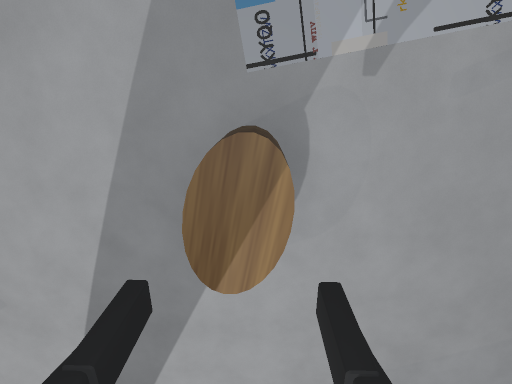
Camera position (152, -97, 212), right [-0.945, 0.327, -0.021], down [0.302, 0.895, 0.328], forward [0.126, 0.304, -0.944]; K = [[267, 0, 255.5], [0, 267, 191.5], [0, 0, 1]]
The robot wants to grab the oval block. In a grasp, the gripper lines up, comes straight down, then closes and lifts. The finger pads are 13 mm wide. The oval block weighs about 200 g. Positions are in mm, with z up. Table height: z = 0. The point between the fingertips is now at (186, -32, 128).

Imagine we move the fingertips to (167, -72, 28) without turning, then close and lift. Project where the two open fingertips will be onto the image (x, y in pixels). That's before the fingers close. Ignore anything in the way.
(206, 142) and (300, 143)

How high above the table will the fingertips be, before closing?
28 mm

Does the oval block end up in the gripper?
No

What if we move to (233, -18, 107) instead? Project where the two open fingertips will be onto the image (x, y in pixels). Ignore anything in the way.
(94, 312) and (222, 314)

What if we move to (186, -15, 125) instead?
(171, 322) and (326, 325)

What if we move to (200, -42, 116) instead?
(121, 267) and (271, 268)
